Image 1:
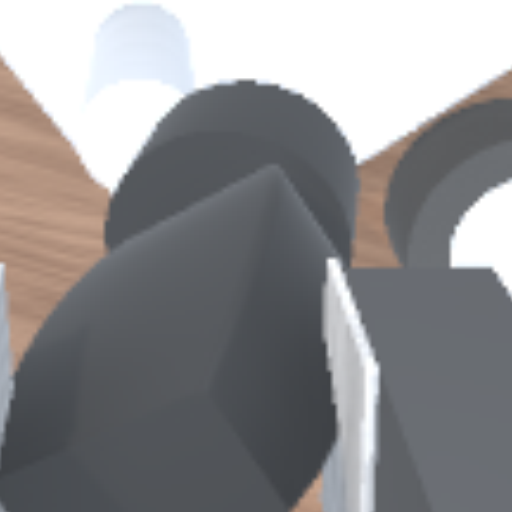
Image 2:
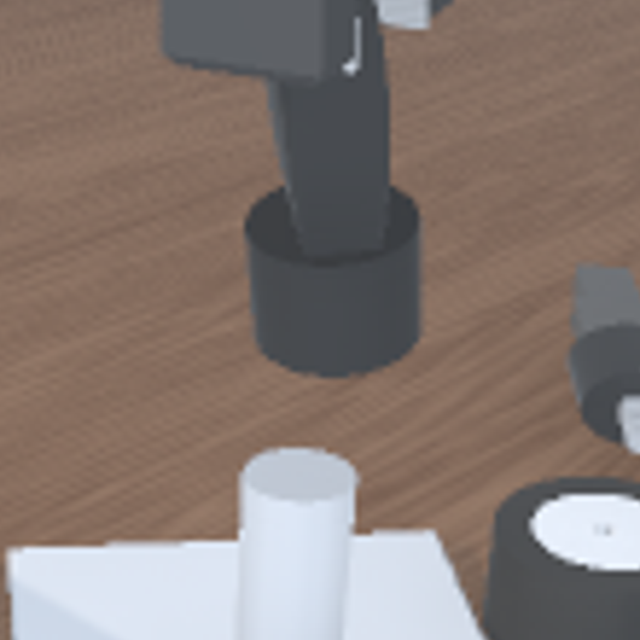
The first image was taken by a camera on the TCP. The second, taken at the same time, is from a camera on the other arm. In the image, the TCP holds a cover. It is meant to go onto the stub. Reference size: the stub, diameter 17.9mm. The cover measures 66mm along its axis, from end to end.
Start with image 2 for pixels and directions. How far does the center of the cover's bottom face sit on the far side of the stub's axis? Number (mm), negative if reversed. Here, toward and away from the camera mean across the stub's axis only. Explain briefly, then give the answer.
Image 2: leading end at (337, 329), stub at (299, 474)
Image 1: leading end at (247, 181), stub at (139, 138)
Let g be the gap along the axis, d the offset away from image 2's camera, and s the offset to the right in image 2
s ≈ 4.7 mm
In image 2 it looks 23.1 mm out along the axis: 0.88 g + 0.47 d = 23.1
In image 1 it looks 13.5 mm across the axis (right is positive): 0.9 d + 0.43 s = 13.5
Solving: g = 19.4 mm, d = 12.8 mm
=> 12.8

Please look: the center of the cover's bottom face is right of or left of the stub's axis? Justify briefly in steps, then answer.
Leading end at (337, 329), stub at (299, 474)
Gap along the axis ≈ 19.4 mm
Pushed straight on, it lands at (331, 439)
Its miss has a component of 29.6 px right
Scale that way ≈ 6.29 px/mm
Offset = 29.6 / 6.29 = 4.7 mm
=> Right

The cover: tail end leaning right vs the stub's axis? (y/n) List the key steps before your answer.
Leading end at (337, 329)
30 mm back along its center line: (329, 161)
If it were straight, that would be at (346, 146)
The difference has a component of 17.2 px left
At about 6.63 px/mm, that's 17.2 / 6.63 = 2.6 mm
Its tail end leans asin(2.6 / 30) = 5° that way, so its leading end points right
=> No

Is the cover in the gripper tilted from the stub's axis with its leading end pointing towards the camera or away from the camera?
Away

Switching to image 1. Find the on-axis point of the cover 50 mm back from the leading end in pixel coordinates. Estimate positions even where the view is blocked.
(173, 386)

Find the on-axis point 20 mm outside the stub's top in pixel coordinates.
(138, 190)

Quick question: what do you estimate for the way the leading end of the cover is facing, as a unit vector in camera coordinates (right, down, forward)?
[0.32, -0.32, 0.89]

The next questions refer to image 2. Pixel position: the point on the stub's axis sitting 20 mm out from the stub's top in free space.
(305, 357)

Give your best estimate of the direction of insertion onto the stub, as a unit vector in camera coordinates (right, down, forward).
[0.03, 0.93, 0.36]

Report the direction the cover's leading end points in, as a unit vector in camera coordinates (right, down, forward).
[0.15, 0.85, 0.51]

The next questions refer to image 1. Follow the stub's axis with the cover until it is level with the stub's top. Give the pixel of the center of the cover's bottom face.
(235, 132)

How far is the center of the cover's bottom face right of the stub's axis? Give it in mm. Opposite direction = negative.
13.6

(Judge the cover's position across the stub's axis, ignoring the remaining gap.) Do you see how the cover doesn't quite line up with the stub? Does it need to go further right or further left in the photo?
It needs to go further left.
